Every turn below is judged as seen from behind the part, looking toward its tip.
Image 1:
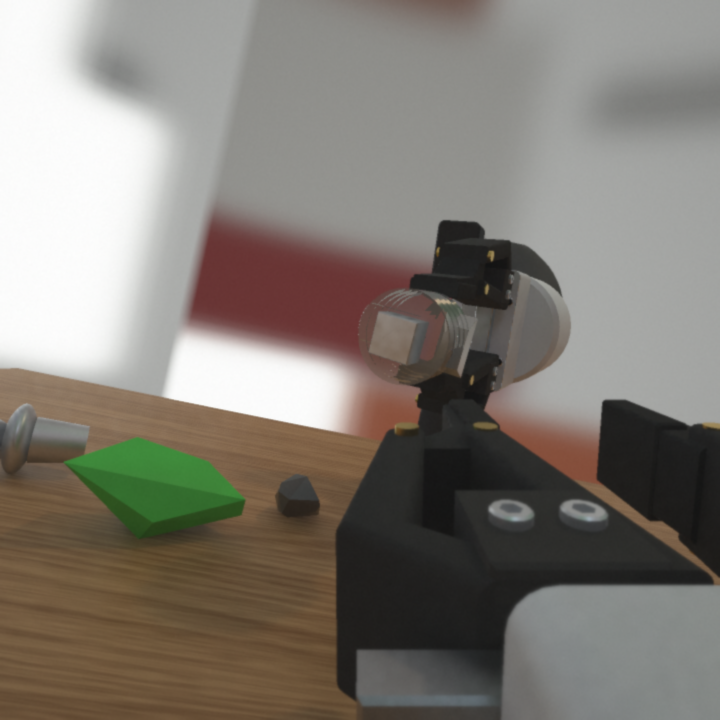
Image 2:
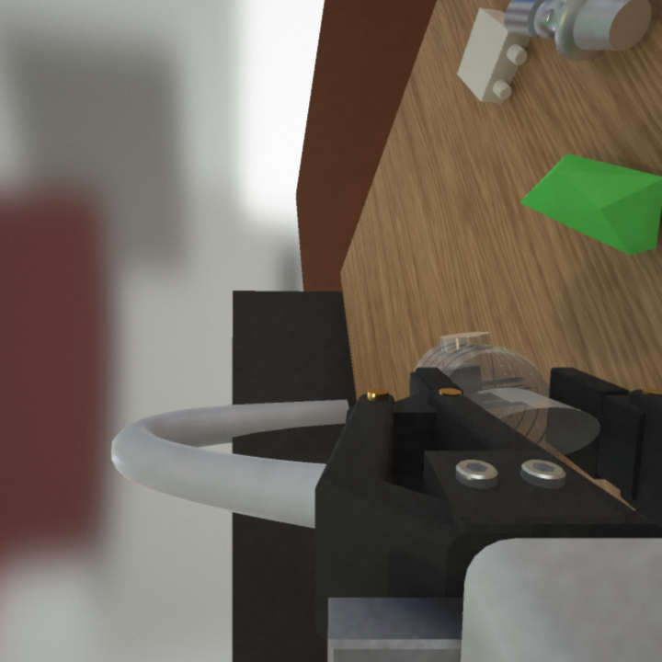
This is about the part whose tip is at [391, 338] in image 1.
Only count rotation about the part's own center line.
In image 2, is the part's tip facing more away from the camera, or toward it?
Away
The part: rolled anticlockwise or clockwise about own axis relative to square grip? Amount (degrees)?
7° anticlockwise
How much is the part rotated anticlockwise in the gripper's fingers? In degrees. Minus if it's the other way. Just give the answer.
7
